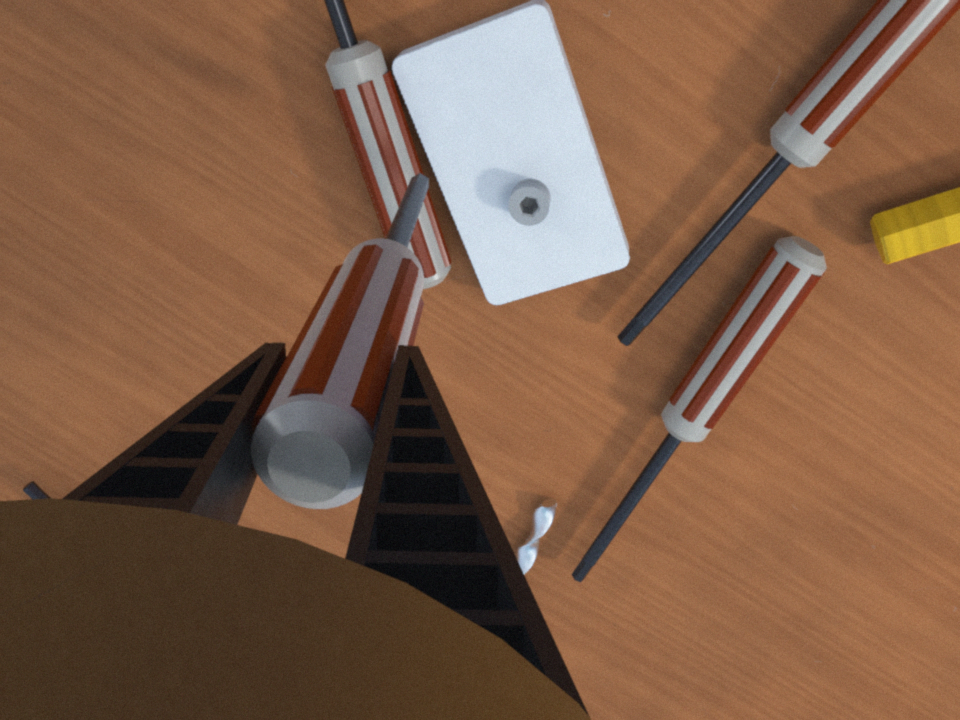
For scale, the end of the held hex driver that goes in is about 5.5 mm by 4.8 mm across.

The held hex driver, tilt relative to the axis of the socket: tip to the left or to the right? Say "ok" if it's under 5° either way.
ok
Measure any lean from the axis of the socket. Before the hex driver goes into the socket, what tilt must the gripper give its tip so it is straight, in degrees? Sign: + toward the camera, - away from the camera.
+6.3°
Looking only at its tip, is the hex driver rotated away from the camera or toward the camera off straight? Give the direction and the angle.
Away from the camera, 6.3°
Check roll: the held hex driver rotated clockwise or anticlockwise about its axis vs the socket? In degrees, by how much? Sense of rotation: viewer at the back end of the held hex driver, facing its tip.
21.8° clockwise
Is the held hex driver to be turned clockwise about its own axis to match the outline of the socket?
No
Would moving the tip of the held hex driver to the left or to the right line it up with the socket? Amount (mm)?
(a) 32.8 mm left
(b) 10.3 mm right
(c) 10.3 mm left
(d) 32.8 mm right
d
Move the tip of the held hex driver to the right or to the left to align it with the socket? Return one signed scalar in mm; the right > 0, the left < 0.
+32.8
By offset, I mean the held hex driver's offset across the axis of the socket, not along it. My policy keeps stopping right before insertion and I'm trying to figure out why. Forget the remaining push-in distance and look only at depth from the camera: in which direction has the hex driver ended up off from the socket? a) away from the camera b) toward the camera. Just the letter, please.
b
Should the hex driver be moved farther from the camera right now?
Yes
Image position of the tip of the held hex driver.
[420, 182]
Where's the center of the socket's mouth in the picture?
[528, 206]
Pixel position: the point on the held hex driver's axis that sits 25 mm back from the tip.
[410, 205]
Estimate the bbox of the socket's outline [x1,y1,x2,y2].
[519, 197, 538, 215]
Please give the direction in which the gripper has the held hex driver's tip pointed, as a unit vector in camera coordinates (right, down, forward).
[0.04, -0.42, 0.91]
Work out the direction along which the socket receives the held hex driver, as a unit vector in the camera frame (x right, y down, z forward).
[0.12, -0.49, 0.86]
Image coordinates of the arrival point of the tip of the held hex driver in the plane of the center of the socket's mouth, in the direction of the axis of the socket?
[431, 160]
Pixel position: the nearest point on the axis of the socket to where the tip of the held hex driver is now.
[523, 231]
